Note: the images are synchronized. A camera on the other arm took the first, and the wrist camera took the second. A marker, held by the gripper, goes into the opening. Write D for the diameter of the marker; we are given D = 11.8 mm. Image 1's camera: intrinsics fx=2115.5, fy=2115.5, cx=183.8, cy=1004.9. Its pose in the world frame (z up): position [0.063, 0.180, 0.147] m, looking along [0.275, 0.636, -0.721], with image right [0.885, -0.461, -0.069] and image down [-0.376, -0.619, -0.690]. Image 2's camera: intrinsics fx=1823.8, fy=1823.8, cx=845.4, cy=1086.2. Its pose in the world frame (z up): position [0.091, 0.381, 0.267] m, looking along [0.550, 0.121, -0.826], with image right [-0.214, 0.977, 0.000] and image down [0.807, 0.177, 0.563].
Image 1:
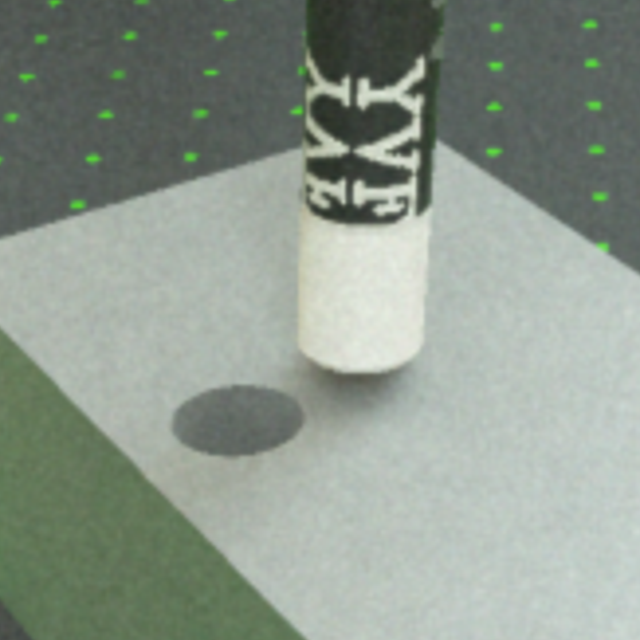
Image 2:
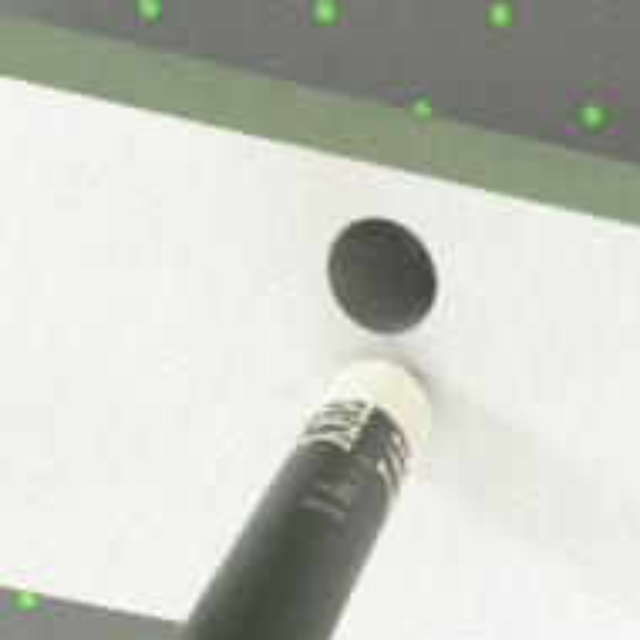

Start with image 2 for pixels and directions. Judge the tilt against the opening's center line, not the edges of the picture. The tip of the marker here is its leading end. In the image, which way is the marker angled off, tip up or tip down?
Tip up

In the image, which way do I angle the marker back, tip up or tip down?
Tip down

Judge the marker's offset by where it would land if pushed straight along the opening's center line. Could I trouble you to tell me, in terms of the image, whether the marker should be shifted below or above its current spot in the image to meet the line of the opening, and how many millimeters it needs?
Above, 14 mm

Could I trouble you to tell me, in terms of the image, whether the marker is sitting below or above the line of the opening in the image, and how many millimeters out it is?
Below, 14 mm

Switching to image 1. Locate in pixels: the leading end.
(359, 350)

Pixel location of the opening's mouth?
(237, 420)

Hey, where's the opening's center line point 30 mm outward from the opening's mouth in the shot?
(219, 101)

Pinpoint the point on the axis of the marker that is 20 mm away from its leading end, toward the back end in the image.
(369, 137)

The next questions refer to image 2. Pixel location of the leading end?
(381, 408)

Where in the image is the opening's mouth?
(382, 277)

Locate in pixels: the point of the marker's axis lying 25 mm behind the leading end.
(337, 487)

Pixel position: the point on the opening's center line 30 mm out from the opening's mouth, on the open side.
(320, 335)

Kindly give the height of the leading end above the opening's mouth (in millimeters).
2

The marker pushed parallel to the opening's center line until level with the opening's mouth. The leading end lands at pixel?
(384, 403)

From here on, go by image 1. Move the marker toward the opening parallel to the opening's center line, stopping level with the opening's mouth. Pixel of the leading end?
(359, 370)

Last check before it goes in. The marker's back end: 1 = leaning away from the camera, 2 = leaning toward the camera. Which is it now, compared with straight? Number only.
1
